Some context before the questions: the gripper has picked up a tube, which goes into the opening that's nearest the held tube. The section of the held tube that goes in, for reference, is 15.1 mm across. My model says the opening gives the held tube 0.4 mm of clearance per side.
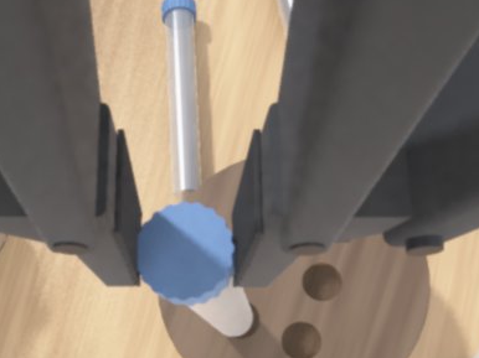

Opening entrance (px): (240, 319)
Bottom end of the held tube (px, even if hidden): (233, 317)
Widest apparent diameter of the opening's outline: 39 px
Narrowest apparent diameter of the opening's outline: 38 px
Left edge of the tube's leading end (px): (216, 317)
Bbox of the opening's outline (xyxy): [220, 300, 260, 338]
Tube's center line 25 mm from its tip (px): (227, 309)
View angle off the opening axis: 7°
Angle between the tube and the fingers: 11°
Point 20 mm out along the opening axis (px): (243, 313)
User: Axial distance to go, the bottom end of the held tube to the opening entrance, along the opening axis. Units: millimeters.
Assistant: Unclear when looking along the axis: roughly 0 to 14 mm. A side view would settle it.
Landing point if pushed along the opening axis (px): (232, 319)
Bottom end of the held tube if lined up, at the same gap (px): (241, 317)
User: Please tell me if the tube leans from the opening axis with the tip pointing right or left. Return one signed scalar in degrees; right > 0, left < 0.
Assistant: 7
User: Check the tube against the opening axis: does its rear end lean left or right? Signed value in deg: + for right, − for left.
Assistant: -7
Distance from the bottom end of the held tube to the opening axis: 3 mm
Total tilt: 7°
